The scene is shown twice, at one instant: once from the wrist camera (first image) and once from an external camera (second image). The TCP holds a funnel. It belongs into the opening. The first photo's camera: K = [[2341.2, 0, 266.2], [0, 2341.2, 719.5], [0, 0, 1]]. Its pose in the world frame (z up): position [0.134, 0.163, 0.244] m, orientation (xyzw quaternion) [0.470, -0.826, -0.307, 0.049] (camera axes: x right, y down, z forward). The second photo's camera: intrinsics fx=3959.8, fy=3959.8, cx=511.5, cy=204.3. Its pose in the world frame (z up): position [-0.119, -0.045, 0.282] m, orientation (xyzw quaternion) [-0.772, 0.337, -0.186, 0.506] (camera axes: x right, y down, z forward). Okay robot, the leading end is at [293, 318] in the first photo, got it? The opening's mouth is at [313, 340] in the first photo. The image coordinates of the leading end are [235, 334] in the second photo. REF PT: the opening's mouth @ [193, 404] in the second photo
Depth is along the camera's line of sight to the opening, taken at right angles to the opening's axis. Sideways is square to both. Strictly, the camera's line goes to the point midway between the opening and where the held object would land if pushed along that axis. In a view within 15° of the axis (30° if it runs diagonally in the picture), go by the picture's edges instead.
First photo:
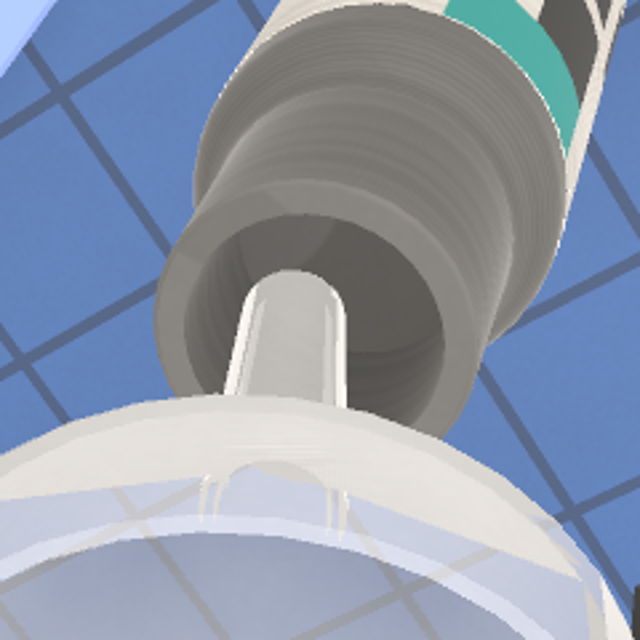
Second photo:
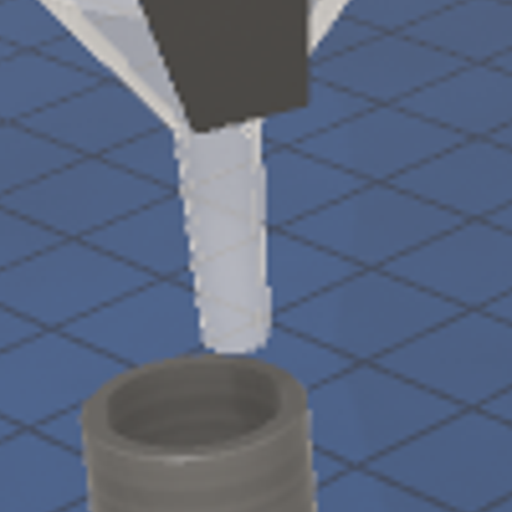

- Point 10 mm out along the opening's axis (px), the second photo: [184, 311]
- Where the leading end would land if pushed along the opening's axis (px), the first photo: [314, 274]

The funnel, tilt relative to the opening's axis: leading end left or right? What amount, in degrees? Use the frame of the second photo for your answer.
0 degrees
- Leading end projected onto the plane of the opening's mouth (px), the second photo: [241, 397]
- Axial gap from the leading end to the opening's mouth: 6.9 mm
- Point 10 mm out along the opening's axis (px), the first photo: [282, 407]
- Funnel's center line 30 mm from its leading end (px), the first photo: [266, 568]

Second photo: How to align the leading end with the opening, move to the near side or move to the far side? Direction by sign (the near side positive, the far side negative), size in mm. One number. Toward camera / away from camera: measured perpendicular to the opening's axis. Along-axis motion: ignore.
0.3

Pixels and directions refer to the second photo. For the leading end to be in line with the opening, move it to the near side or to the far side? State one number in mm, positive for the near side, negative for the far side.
0.3
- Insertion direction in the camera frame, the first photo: [0.21, -0.55, 0.81]

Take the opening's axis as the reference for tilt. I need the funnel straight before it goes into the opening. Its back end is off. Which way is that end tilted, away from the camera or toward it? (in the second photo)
Toward the camera.

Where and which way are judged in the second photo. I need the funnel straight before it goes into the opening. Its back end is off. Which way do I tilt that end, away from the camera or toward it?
Away from the camera.
